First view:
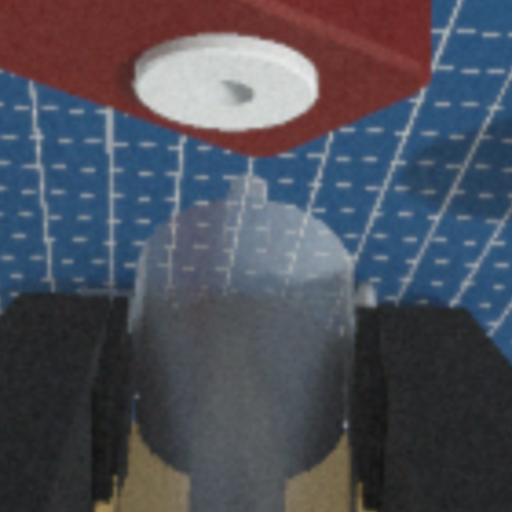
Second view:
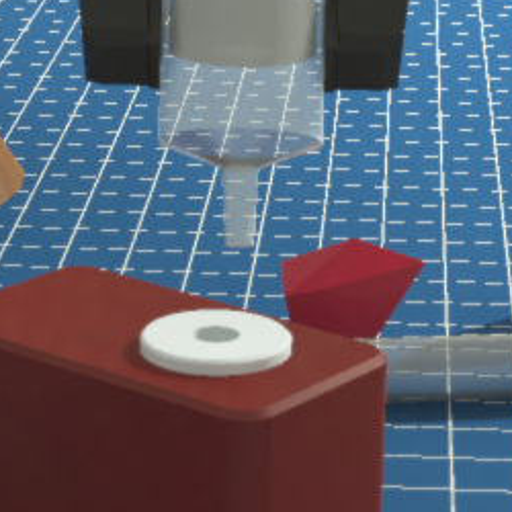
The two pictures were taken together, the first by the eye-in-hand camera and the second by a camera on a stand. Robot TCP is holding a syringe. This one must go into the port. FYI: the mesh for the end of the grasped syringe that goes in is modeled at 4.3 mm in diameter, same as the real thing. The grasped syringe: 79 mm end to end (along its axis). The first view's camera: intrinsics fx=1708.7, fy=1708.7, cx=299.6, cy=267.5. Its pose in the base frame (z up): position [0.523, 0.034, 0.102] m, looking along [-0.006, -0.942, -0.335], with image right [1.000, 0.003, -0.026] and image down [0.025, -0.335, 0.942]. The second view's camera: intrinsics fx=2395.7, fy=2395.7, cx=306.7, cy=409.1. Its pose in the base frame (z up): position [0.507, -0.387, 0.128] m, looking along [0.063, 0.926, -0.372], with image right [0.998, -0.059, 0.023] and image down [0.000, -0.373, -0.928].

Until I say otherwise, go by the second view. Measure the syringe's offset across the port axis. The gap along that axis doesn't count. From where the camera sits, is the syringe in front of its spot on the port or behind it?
behind
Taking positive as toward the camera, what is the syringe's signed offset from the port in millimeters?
-1.8 mm
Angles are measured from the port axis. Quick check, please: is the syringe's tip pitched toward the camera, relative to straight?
Yes
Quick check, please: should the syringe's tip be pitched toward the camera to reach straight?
No
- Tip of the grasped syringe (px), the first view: (248, 187)
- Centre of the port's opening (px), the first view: (225, 93)
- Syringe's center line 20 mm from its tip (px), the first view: (242, 340)
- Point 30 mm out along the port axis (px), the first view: (212, 387)
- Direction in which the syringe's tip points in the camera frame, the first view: [0.00, -0.70, 0.71]
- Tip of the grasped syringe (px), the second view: (239, 245)
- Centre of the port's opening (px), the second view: (215, 334)
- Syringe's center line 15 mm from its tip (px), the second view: (241, 119)
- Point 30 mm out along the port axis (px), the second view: (218, 87)
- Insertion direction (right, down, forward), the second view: [-0.02, 0.93, 0.37]
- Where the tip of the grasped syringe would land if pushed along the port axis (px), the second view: (237, 329)
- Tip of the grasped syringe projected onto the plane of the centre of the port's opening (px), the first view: (252, 86)
